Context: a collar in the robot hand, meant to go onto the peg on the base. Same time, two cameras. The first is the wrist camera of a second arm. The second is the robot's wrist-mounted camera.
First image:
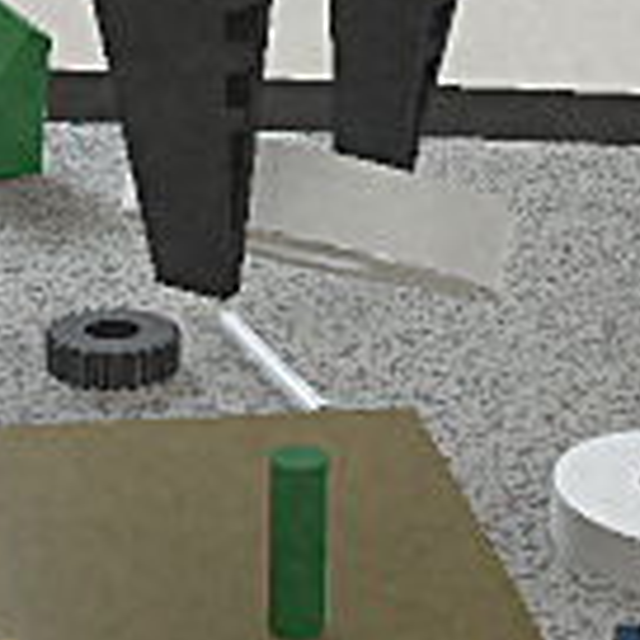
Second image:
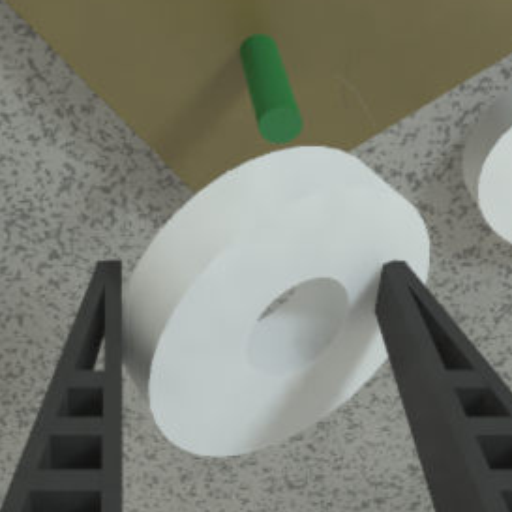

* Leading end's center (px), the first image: [310, 257]
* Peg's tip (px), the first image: [299, 456]
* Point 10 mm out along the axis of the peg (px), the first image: [300, 394]
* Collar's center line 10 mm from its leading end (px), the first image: [326, 184]
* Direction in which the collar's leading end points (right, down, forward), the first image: [-0.21, 0.98, 0.04]
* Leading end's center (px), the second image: [259, 279]
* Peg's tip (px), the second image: [280, 125]
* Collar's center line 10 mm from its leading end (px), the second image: [295, 323]
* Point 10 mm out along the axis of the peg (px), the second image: [289, 156]
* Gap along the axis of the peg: 34.6 mm
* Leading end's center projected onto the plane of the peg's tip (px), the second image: [233, 150]
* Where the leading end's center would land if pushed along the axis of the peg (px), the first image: [305, 488]
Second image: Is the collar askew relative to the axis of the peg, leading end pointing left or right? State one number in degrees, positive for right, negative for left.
-24
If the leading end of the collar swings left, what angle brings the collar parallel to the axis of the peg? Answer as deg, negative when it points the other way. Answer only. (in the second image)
-24
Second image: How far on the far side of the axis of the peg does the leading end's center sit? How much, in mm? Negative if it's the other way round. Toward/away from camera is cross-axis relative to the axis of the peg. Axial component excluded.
3.5
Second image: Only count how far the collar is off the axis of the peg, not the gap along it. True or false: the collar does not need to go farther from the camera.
True
